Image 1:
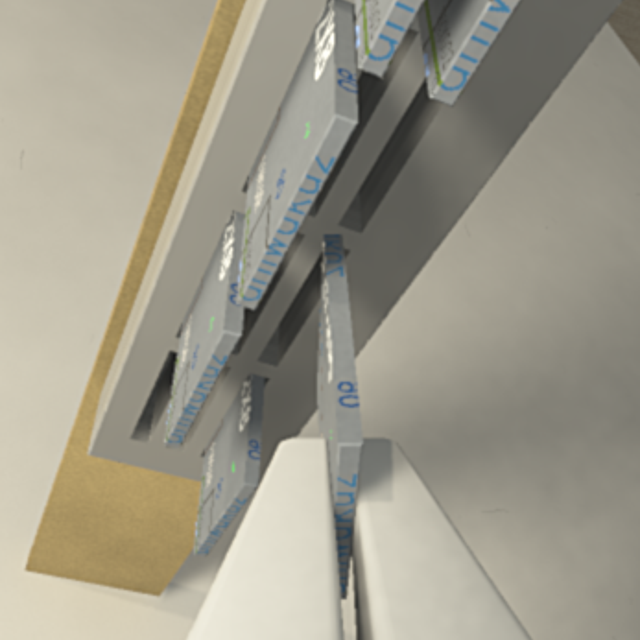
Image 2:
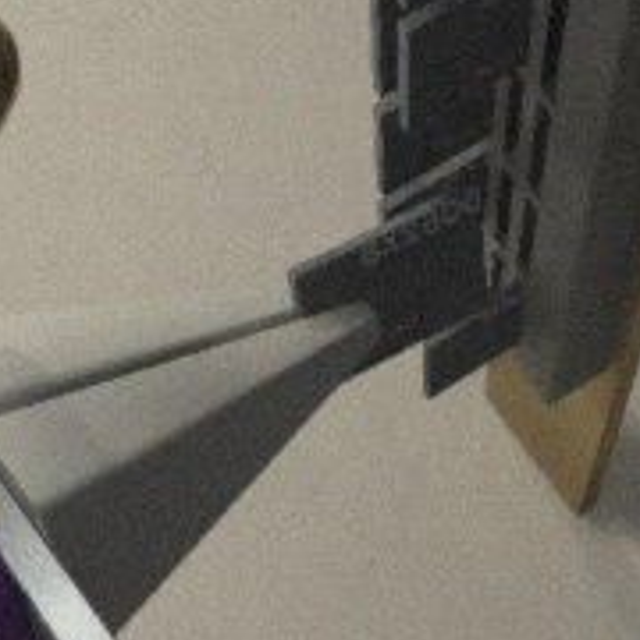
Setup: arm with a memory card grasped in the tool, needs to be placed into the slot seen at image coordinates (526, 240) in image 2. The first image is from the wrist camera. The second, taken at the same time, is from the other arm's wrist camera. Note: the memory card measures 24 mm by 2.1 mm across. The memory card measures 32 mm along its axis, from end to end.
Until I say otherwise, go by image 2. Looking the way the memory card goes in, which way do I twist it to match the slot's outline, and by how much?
Clockwise, 22°
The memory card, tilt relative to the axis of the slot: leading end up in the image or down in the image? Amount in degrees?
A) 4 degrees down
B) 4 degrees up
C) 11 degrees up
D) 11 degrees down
A
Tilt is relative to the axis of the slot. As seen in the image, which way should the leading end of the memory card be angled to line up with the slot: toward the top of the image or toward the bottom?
top
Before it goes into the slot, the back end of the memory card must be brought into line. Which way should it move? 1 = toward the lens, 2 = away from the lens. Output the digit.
2
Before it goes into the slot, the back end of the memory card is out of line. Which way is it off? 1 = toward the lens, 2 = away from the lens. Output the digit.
1
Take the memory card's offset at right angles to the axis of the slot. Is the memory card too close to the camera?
Yes.
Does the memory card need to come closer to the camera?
No.
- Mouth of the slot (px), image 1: [300, 310]
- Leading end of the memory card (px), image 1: [328, 317]
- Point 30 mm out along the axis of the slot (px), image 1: [294, 497]
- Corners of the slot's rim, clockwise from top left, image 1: [327, 242], [350, 250], [277, 366], [256, 361]
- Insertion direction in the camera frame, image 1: [0.03, -0.78, 0.62]
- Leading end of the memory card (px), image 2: [481, 244]
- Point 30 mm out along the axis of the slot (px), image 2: [369, 337]
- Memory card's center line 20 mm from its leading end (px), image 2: [371, 300]
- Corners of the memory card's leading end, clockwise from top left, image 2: [471, 179], [479, 186], [490, 305], [482, 298]
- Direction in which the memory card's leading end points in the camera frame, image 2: [0.81, -0.45, 0.39]
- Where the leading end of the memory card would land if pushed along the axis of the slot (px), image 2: [530, 213]
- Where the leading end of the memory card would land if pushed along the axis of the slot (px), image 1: [328, 265]
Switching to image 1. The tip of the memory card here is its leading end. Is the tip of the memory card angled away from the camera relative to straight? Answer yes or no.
yes
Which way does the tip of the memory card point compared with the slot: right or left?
Left
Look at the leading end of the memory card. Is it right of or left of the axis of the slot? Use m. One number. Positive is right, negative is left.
0.004
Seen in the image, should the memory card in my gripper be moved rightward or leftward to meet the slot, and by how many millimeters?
Leftward, 4 mm
